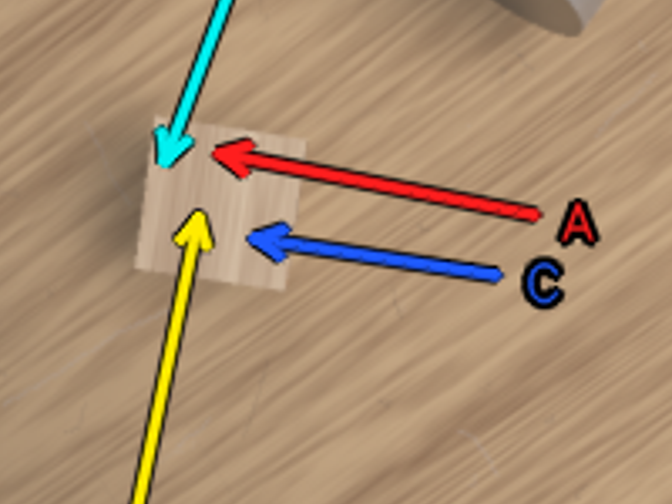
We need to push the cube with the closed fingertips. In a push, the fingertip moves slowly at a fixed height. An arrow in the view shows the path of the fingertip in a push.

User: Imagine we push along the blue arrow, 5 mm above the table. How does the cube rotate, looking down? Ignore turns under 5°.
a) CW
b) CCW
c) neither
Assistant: a
